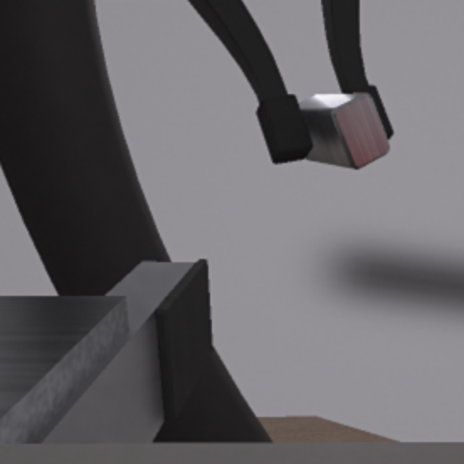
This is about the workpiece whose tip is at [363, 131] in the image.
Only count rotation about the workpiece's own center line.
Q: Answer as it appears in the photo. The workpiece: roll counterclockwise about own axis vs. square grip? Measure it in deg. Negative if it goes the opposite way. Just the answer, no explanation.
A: 16.6
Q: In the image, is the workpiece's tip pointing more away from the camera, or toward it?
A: toward
